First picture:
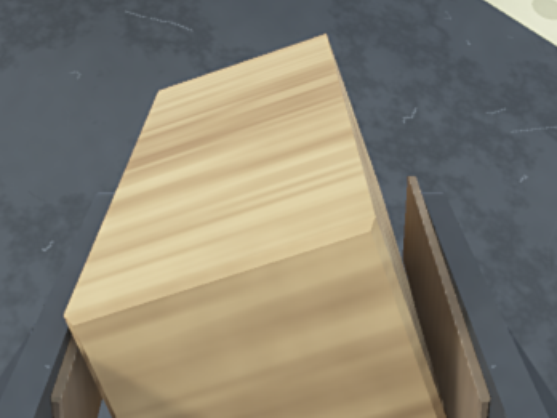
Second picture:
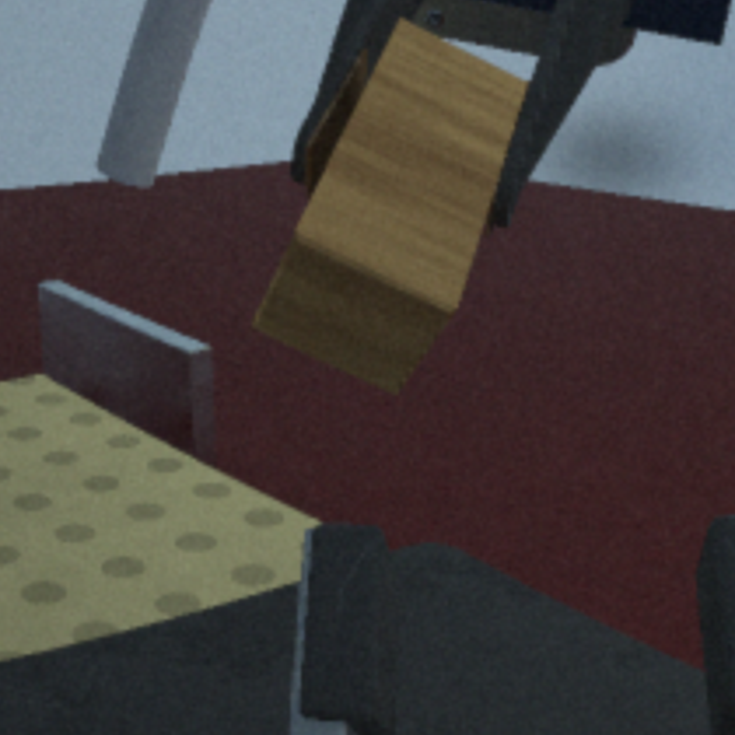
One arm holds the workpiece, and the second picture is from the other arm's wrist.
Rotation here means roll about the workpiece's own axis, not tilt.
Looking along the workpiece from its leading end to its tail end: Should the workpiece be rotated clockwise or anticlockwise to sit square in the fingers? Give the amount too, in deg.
Anticlockwise, 19.5 degrees

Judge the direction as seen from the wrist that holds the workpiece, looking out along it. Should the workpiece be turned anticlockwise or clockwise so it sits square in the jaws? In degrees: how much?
Clockwise, 19.5 degrees

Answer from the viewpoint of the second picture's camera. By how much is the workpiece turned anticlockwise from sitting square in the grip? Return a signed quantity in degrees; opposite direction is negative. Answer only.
-19.5
